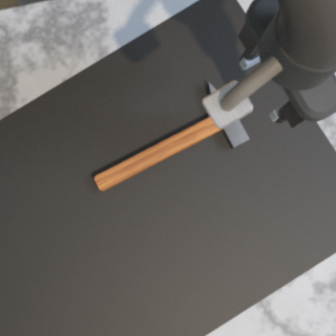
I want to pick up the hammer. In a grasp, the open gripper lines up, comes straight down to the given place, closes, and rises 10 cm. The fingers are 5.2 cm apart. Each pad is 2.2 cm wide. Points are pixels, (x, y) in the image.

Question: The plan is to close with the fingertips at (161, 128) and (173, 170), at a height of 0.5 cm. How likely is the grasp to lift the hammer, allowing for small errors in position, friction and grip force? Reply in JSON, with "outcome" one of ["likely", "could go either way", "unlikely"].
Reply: {"outcome": "likely"}
